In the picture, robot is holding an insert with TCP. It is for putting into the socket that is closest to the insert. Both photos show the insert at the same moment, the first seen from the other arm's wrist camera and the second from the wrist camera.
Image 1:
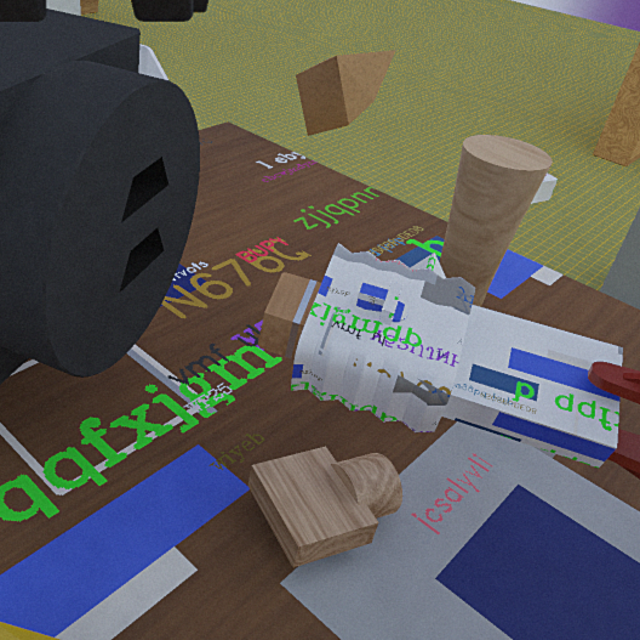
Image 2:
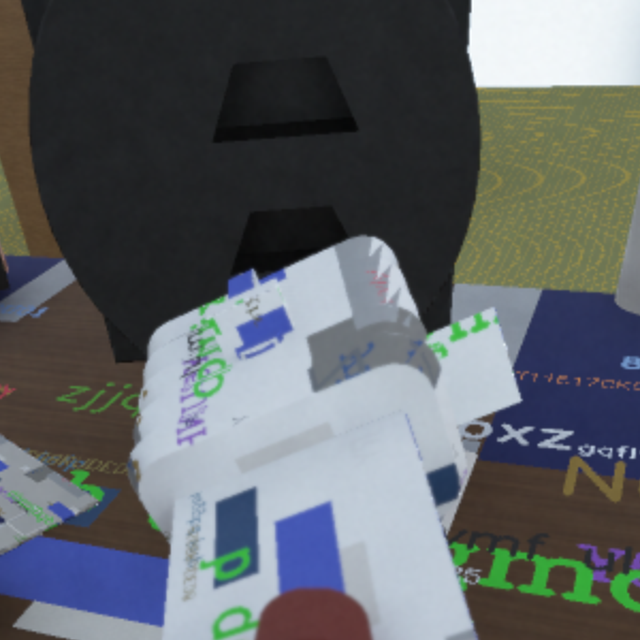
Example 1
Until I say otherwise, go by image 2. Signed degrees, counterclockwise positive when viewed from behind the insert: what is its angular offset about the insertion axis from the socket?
+18

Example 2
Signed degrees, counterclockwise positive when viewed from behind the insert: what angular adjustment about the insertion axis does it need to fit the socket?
-18

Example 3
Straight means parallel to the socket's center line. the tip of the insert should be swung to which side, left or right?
right

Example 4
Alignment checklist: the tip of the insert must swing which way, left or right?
right

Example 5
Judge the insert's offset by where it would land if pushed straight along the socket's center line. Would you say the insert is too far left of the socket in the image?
Yes

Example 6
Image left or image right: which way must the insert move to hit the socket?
Image right

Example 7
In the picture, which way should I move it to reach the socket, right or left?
right
